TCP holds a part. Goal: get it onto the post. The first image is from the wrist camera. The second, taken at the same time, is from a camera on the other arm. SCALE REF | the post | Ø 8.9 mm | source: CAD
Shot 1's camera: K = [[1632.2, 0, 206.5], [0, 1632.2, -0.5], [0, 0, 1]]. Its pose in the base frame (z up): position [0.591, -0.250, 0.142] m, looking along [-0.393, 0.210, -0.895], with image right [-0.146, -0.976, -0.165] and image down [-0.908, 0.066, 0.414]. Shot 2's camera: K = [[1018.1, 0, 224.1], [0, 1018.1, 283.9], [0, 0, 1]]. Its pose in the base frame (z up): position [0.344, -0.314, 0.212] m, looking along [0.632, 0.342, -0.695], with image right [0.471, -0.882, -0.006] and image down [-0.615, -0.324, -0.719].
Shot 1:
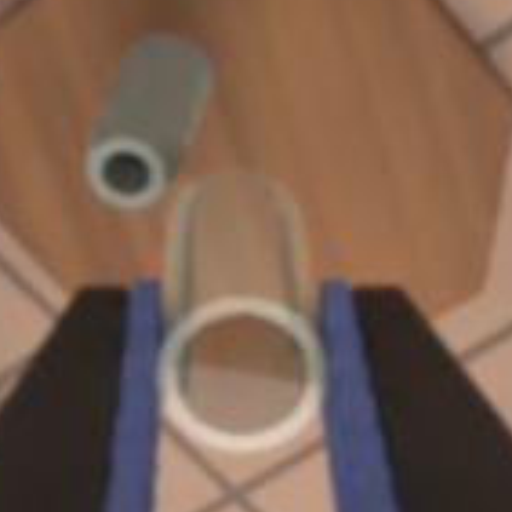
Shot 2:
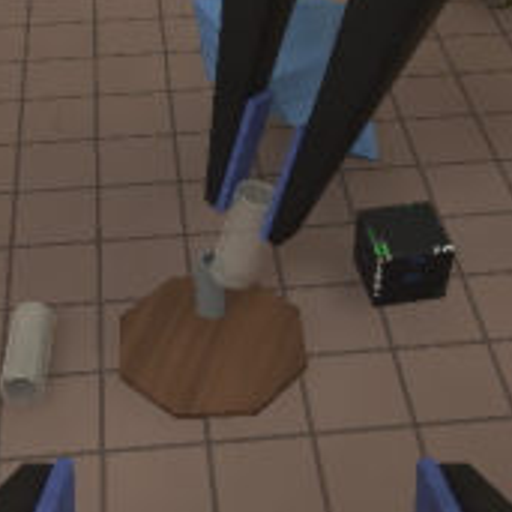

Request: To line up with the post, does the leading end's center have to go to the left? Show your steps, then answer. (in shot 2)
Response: Leading end at (231,275), post at (210,258)
Gap along the axis ≈ 1.9 mm
Pushed straight on, it lands at (231,280)
Its miss has a component of 21.1 px to the right
Scale that way ≈ 3.69 px/mm
Offset = 21.1 / 3.69 = 5.7 mm
Final answer: yes

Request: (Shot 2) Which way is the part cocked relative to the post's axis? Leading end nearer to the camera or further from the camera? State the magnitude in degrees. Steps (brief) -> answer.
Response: Leading end at (231,275)
20 mm back along its center line: (251,216)
If it were straight, that would be at (231,218)
The difference has a component of 3.1 px further from the camera
At about 2.56 px/mm, that's 3.1 / 2.56 = 1.2 mm
Its rear end leans asin(1.2 / 20) = 3° that way, so its leading end points nearer to the camera
Final answer: nearer, 3 degrees

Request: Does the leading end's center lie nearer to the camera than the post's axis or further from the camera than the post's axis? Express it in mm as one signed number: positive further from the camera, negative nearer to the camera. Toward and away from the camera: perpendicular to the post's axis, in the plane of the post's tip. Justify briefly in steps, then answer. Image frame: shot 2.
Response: Shot 2: leading end at (231,275), post at (210,258)
Shot 1: leading end at (235,230), post at (126,173)
Let g be the gap along the axis, d the offset away from shot 2's camera, and s the offset to the right in shot 2
s ≈ 5.7 mm
In shot 2 it looks -4.6 mm out along the axis: 0.74 g + 0.68 d - 0.01 s = -4.6
In shot 1 it looks 1.0 mm out along the axis: 0.55 g - 0.45 d - 0.71 s = 1.0
Solving: g = 2.0 mm, d = -8.8 mm
Final answer: -8.8

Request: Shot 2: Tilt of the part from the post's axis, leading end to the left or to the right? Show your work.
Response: Leading end at (231,275)
20 mm back along its center line: (251,216)
If it were straight, that would be at (231,218)
The difference has a component of 19.6 px to the right
At about 3.94 px/mm, that's 19.6 / 3.94 = 5.0 mm
Its rear end leans asin(5.0 / 20) = 14° that way, so its leading end points to the left
Final answer: left
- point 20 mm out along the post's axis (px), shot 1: (71,308)
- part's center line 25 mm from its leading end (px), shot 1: (241,361)
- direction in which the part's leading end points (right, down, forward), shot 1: [0.00, -0.23, 0.97]
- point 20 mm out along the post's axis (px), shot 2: (209,202)
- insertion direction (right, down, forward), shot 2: [0.01, 0.72, 0.70]
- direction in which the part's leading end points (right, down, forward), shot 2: [-0.24, 0.74, 0.63]
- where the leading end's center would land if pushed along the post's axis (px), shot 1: (238,218)

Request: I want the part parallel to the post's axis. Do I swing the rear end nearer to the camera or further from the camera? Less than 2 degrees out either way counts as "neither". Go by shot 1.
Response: further
